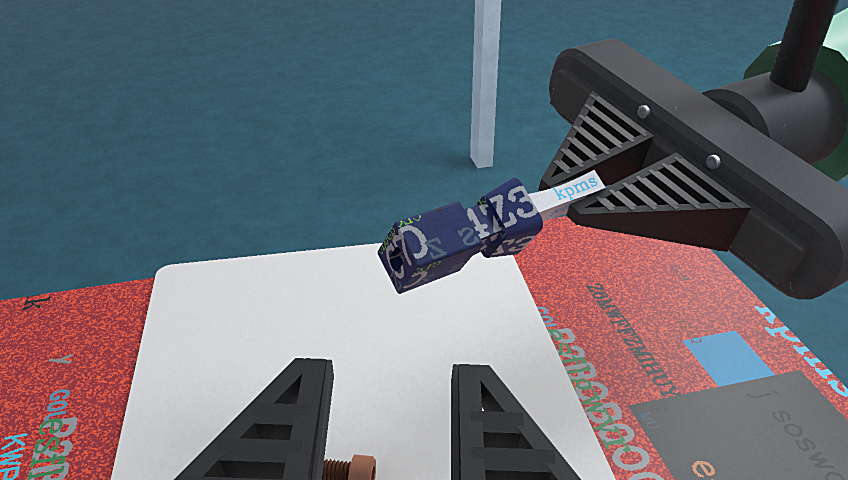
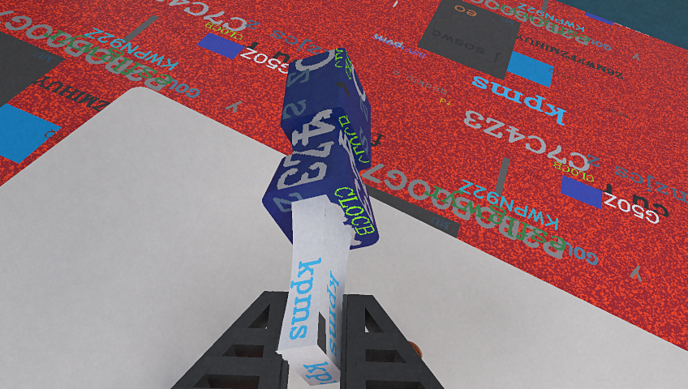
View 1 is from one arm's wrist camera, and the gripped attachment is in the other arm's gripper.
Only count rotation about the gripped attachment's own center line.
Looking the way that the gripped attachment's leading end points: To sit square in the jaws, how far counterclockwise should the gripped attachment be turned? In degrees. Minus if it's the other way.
-22
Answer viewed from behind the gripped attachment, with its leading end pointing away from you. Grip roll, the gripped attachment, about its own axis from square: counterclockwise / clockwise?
Counterclockwise
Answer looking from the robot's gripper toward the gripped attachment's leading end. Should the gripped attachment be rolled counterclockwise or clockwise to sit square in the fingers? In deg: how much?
22° clockwise
